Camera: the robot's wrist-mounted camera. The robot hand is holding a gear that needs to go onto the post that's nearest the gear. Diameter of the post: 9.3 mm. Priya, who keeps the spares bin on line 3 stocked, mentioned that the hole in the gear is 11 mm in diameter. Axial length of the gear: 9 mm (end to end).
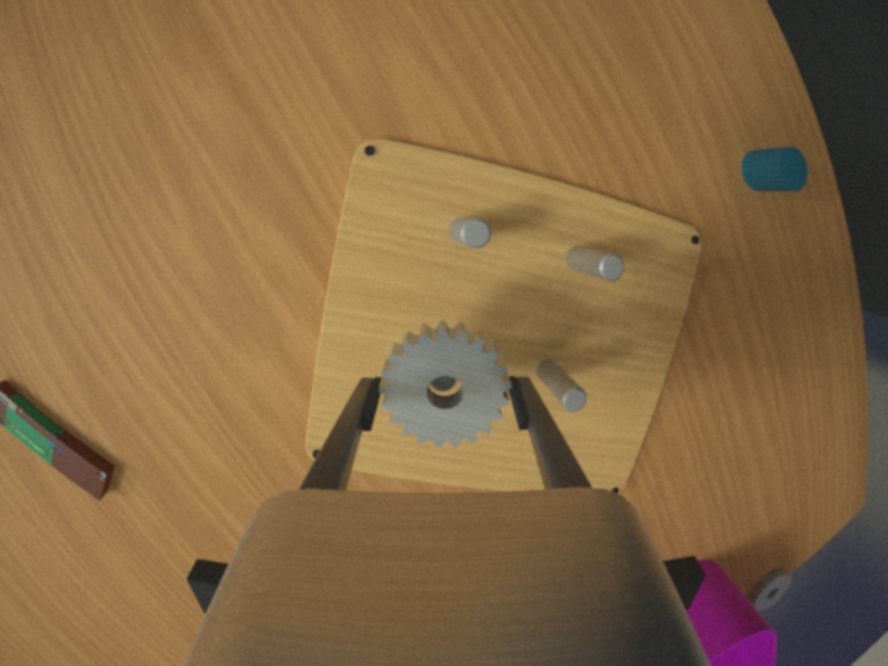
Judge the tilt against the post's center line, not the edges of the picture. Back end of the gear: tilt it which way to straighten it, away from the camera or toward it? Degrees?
Toward the camera, 4°

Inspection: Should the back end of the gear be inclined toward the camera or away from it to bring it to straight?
The back end should be inclined 4° toward the camera.

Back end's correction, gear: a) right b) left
a
